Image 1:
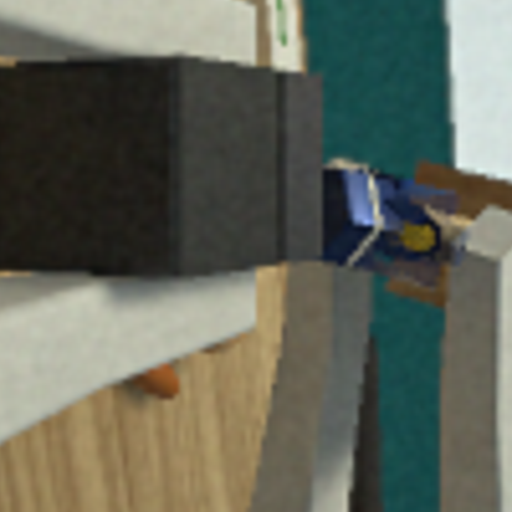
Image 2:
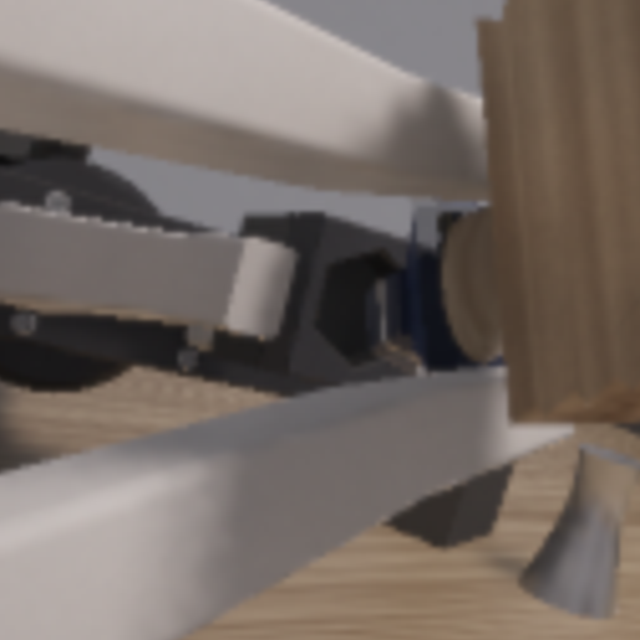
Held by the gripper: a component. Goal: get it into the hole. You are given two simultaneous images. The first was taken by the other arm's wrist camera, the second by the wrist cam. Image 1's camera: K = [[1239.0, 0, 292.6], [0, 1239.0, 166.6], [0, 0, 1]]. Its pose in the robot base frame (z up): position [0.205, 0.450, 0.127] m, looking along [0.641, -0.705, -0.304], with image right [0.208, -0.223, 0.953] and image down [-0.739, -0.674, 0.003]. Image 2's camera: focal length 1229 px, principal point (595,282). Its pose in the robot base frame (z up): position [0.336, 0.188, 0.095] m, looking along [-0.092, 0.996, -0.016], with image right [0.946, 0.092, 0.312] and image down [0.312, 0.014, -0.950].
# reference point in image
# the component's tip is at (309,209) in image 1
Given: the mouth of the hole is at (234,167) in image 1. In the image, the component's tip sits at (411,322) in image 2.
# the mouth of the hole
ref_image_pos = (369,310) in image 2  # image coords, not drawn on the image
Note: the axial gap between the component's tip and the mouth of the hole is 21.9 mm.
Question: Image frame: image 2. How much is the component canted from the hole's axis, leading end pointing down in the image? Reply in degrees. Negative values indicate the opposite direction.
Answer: 15
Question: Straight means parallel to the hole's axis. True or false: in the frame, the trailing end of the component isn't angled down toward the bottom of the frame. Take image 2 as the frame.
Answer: True
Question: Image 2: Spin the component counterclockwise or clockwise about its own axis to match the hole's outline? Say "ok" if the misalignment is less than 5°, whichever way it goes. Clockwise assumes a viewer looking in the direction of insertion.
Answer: clockwise
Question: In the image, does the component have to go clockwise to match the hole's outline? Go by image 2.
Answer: Yes.
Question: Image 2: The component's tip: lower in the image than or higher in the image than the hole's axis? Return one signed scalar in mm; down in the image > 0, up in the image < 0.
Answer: 0.9
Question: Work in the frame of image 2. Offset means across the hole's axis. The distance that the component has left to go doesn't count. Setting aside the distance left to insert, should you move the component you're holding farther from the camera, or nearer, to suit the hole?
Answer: Farther
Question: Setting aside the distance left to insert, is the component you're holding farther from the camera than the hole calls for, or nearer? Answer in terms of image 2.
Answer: Nearer
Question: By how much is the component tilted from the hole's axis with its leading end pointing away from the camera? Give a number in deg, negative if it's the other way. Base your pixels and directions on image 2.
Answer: 8
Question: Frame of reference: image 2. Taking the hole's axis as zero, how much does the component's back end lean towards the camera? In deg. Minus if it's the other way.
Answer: 8
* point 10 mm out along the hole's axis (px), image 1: (276,167)
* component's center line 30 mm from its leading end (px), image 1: (441,238)
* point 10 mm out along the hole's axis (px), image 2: (404,314)
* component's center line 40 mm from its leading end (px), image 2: (575,235)
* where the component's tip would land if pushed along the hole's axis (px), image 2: (331,312)
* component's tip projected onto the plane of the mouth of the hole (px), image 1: (222,215)
